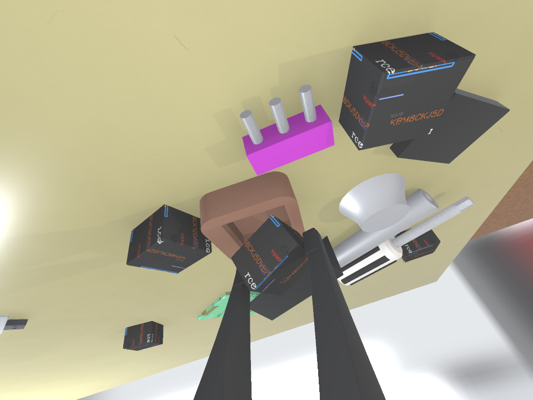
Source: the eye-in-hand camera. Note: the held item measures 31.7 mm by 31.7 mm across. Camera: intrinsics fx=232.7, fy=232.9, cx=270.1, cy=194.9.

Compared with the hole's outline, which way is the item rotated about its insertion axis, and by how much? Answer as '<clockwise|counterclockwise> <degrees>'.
counterclockwise 19
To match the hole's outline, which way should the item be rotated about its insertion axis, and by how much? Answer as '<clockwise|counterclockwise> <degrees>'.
clockwise 19
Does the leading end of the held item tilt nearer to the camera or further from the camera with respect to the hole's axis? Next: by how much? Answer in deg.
further, 8°
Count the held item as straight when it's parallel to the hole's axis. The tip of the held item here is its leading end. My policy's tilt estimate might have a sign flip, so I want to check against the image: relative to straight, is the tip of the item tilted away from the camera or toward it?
The tip is tilted away from the camera.
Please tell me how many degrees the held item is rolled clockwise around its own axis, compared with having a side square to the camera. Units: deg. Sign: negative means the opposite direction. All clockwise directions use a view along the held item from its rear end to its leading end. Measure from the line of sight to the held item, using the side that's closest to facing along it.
-15
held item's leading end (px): (266, 243)
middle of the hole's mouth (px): (263, 230)
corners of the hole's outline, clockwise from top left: (226, 226), (285, 206), (294, 233), (245, 249)
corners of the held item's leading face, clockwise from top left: (271, 215), (295, 231), (262, 266), (232, 256)
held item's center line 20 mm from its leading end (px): (286, 269)
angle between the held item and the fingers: 33°
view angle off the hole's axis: 61°
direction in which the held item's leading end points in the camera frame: [-0.53, -0.56, 0.64]
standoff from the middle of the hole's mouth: 8.0 mm
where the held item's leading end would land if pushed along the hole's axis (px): (263, 231)
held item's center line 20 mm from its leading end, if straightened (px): (274, 277)
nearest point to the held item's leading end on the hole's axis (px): (266, 242)
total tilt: 21°
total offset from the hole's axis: 1.0 mm
